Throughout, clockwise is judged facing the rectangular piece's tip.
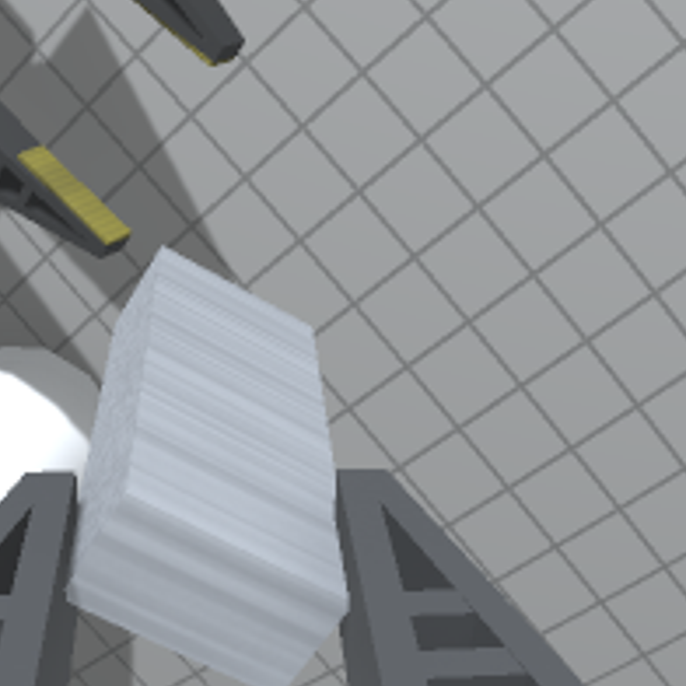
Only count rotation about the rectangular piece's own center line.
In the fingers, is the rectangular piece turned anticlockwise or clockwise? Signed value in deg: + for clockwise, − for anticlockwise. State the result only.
-30
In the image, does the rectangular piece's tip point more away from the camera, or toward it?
away
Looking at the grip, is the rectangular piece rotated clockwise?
no
